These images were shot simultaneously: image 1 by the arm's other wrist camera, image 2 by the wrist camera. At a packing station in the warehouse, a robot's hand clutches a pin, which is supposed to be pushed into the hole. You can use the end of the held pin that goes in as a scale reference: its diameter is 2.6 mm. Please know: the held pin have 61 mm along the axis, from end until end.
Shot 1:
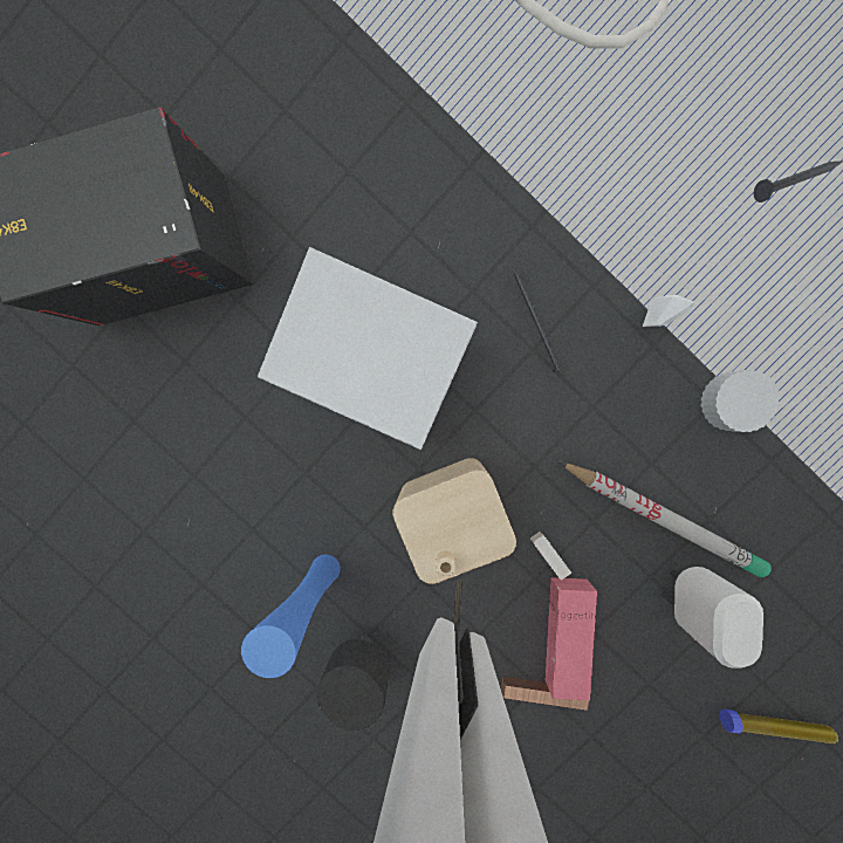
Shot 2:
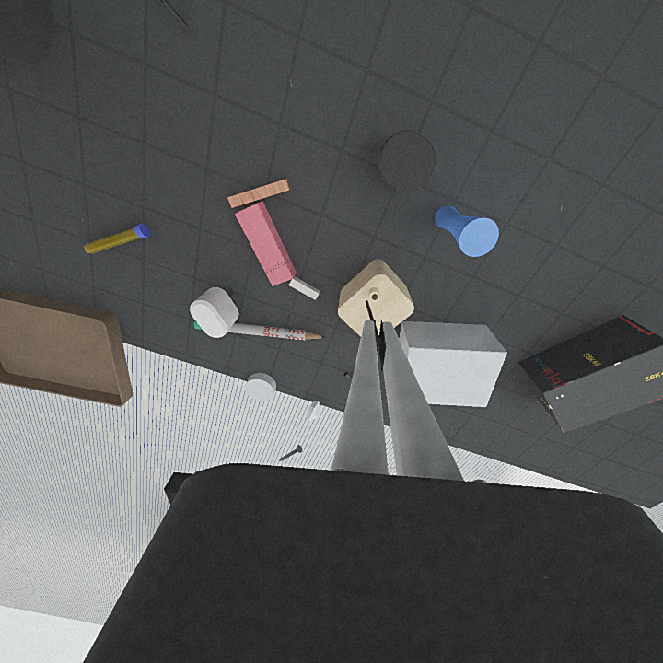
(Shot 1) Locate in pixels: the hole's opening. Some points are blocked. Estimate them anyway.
(445, 567)

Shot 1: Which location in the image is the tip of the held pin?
(459, 579)

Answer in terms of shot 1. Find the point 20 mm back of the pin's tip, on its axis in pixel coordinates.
(457, 600)

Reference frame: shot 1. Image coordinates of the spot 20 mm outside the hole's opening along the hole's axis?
(446, 588)

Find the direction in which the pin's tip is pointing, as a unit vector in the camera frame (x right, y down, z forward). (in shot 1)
[0.12, -0.04, 0.99]

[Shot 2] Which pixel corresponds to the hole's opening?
(374, 297)

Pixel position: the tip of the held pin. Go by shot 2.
(366, 299)

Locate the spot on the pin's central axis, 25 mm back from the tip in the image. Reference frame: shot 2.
(370, 314)

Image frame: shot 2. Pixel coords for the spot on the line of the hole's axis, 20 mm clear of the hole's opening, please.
(376, 308)

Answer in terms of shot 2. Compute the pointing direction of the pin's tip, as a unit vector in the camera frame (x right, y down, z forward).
[-0.04, -0.52, 0.85]

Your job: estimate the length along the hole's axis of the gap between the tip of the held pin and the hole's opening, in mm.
6

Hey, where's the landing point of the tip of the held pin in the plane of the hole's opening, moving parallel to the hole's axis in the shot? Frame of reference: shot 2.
(366, 296)

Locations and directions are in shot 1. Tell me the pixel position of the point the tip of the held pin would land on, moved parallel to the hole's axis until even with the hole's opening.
(459, 573)

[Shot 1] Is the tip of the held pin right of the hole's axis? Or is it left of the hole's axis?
Right

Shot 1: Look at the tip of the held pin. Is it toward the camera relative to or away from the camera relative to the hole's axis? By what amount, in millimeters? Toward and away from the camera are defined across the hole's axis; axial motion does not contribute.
3 mm away

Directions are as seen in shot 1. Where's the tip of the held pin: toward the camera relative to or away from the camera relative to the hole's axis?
Away
